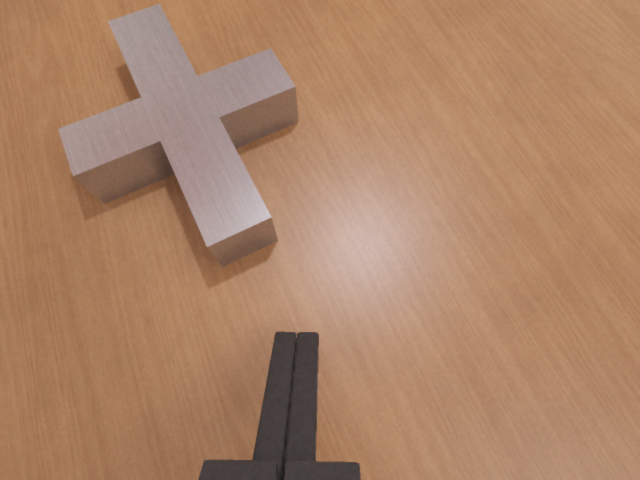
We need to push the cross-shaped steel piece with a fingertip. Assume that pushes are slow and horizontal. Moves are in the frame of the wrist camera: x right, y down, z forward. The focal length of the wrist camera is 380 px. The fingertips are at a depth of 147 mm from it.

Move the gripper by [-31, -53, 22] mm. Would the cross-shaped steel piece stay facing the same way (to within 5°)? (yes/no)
yes

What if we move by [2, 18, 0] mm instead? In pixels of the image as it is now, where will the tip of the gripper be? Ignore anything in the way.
[302, 389]

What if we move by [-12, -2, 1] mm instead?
[266, 337]

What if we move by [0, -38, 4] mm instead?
[297, 244]

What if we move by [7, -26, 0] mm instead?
[316, 273]

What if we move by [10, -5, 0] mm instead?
[322, 328]
